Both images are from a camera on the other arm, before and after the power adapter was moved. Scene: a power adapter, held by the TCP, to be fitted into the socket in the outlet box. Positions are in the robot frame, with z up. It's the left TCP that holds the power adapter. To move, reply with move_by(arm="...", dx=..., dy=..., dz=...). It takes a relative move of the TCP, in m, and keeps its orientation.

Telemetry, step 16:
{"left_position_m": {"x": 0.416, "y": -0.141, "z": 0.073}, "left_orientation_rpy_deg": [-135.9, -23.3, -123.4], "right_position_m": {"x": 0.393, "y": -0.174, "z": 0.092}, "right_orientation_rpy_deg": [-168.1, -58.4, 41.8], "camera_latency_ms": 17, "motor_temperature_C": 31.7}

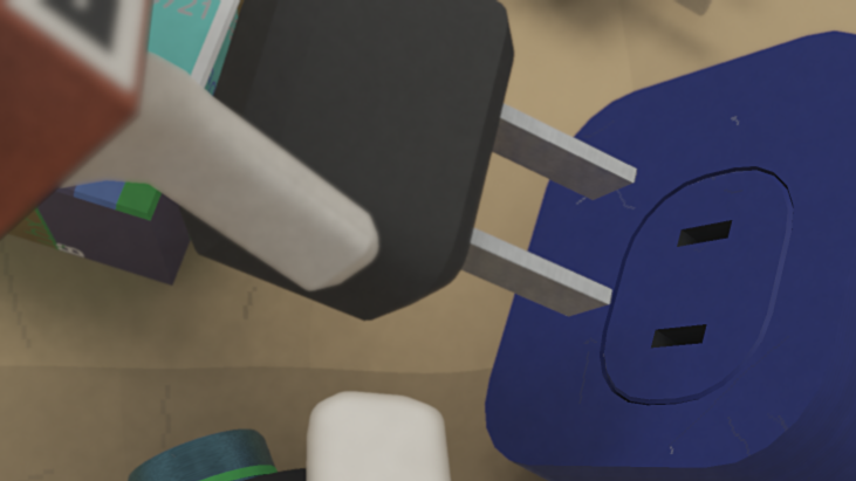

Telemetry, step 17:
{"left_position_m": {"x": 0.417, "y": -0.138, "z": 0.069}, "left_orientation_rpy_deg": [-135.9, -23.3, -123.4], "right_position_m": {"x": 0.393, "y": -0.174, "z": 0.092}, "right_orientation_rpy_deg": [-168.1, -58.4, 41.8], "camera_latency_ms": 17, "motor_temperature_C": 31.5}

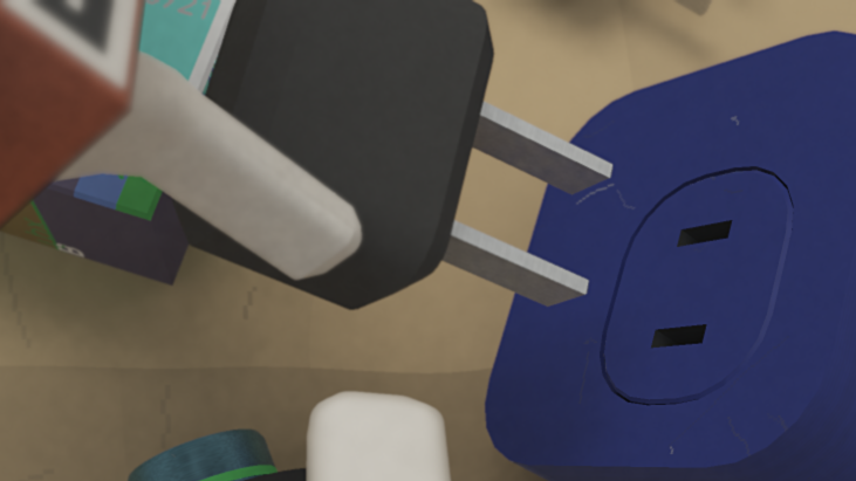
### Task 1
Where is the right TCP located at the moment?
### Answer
{"x": 0.393, "y": -0.174, "z": 0.092}
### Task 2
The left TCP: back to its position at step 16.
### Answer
move_by(arm="left", dx=-0.001, dy=-0.003, dz=0.004)
